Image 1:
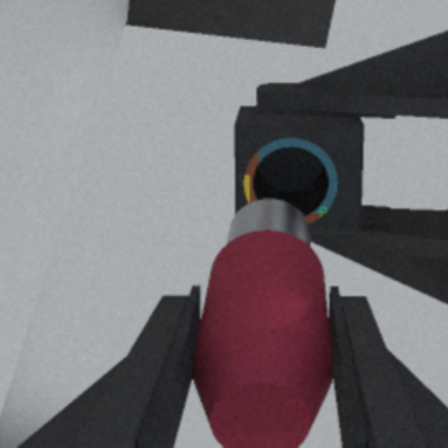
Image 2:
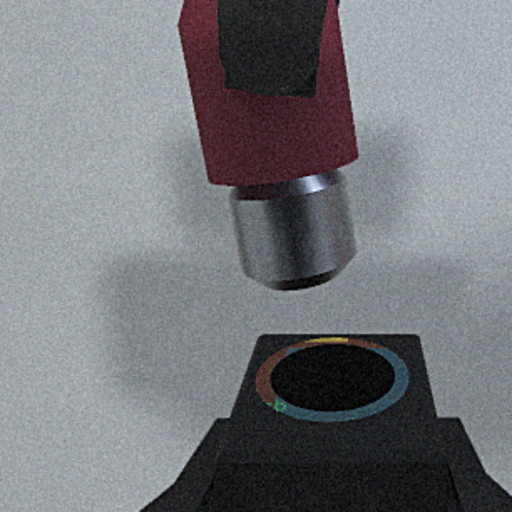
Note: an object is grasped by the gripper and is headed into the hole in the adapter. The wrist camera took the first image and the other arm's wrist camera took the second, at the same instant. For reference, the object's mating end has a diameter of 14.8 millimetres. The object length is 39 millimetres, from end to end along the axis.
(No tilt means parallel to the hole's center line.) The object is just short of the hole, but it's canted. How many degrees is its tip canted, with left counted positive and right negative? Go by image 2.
-8°
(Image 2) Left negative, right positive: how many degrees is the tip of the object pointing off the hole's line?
8°
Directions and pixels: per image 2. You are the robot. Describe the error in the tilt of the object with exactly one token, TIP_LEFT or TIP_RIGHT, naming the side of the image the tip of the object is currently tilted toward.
TIP_RIGHT
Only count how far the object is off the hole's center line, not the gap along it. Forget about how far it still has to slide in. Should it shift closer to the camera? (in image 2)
Yes
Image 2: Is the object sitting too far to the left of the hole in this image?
Yes
